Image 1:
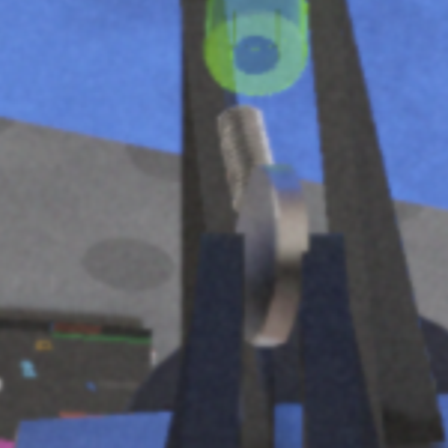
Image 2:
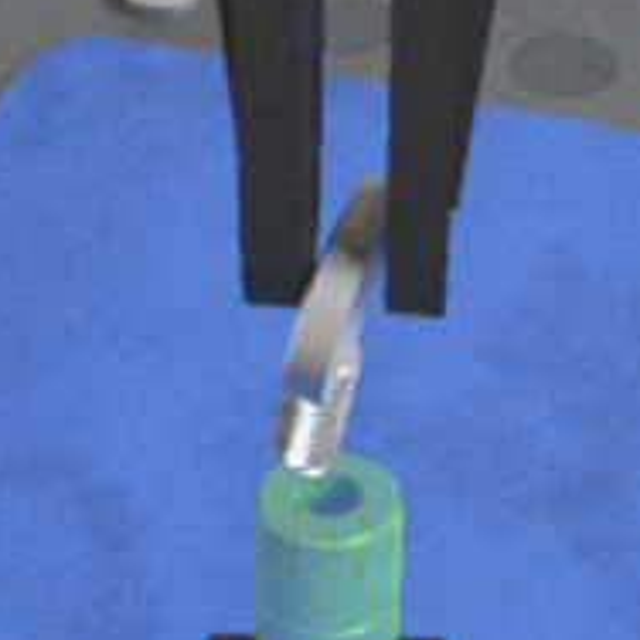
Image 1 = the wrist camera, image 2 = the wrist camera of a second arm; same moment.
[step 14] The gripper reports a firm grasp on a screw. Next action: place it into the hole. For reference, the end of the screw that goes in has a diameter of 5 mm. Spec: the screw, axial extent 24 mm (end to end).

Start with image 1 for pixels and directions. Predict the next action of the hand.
Swing the screw's tail end 11 degrees to the left and 9 degrees toward the viewer, pivoting on its tip. Shift the screw 1.6 mm to the right and 3.6 mm toward the viewer. Then slide it straight in.
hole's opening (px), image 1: x=255, y=55
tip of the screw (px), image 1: x=239, y=119
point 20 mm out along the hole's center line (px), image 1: x=253, y=181
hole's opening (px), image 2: x=328, y=494
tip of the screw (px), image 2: x=302, y=451
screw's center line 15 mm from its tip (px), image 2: x=339, y=307
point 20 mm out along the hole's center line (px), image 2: x=331, y=276
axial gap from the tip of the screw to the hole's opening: 6.5 mm
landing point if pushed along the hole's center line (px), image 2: x=301, y=521
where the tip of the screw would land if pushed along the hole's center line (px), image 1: x=240, y=80
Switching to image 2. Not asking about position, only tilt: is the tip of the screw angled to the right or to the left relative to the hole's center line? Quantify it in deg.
10 degrees left
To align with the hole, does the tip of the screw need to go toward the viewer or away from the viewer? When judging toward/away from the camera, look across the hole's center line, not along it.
away
